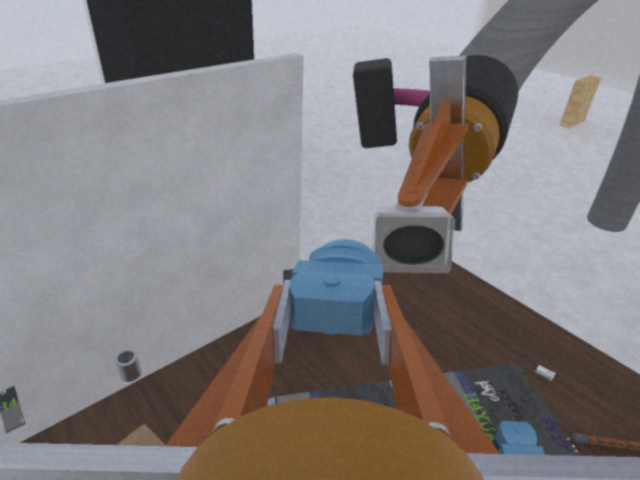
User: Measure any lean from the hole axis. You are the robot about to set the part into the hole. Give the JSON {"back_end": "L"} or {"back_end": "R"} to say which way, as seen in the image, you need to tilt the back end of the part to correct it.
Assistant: {"back_end": "R"}
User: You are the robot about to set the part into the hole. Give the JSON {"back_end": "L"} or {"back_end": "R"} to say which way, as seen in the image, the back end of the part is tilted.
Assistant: {"back_end": "L"}
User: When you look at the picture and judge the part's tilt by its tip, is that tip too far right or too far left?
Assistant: The tip is too far right.
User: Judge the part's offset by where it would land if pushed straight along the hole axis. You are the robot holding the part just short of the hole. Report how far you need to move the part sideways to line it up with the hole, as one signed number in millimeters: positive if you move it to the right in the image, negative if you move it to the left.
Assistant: +31.3 mm
